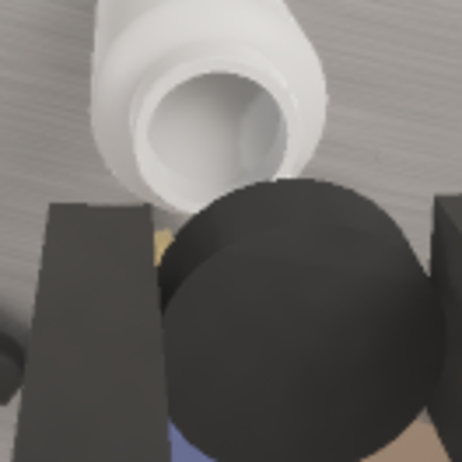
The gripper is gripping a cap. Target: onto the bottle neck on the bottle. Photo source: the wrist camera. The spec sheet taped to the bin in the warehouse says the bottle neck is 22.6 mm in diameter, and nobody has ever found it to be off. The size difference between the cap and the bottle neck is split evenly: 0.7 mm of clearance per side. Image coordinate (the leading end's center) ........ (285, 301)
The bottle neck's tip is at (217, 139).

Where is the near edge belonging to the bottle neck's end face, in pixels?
(195, 63)
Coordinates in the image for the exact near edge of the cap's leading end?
(252, 182)
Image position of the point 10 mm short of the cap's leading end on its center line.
(298, 346)
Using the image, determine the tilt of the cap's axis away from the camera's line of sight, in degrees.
26
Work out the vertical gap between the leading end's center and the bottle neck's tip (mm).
44.3
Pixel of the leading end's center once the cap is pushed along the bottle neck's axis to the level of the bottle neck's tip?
(243, 162)
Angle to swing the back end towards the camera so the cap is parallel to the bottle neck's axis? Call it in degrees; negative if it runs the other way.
1
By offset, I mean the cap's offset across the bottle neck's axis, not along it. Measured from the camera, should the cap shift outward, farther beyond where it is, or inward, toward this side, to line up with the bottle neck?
Inward
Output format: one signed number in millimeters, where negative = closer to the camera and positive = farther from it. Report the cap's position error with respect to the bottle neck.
4.1
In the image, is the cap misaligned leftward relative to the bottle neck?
No
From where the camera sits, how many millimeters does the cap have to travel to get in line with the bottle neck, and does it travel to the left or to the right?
2.5 mm, to the left
